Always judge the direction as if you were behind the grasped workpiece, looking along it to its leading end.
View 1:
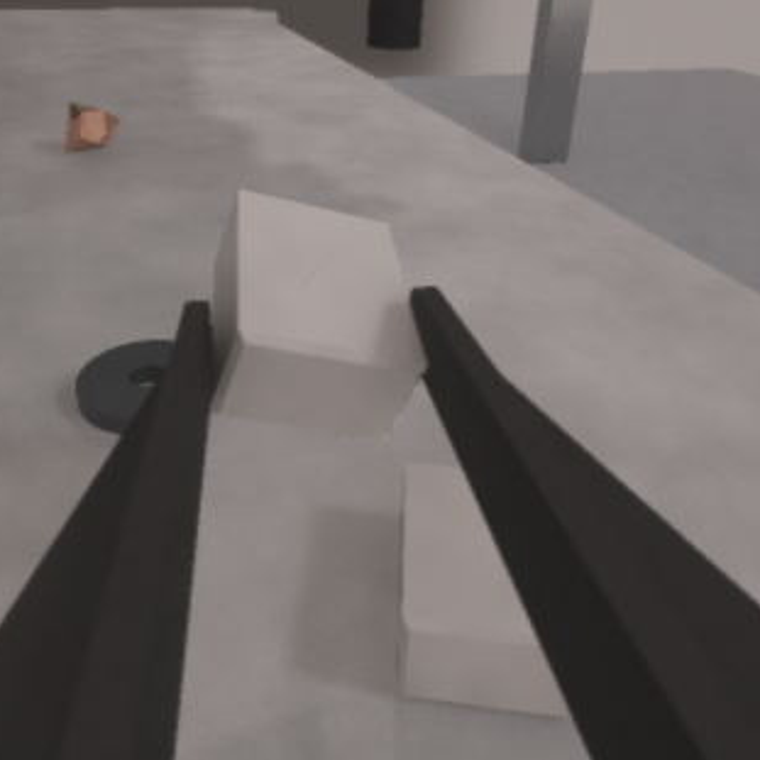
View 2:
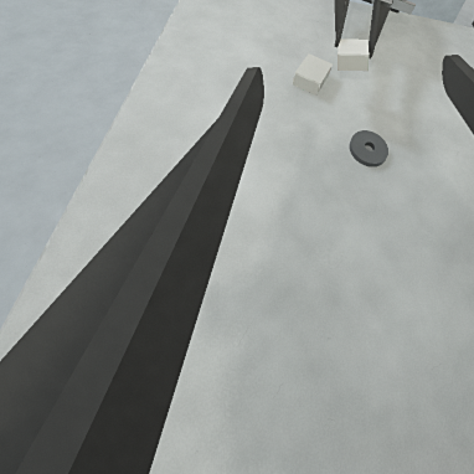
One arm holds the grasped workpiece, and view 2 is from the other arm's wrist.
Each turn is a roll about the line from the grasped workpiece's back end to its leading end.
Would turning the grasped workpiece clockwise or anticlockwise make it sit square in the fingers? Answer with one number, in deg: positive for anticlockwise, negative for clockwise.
+19
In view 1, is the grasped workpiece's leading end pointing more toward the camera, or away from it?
away
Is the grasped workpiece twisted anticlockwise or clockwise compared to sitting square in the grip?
clockwise
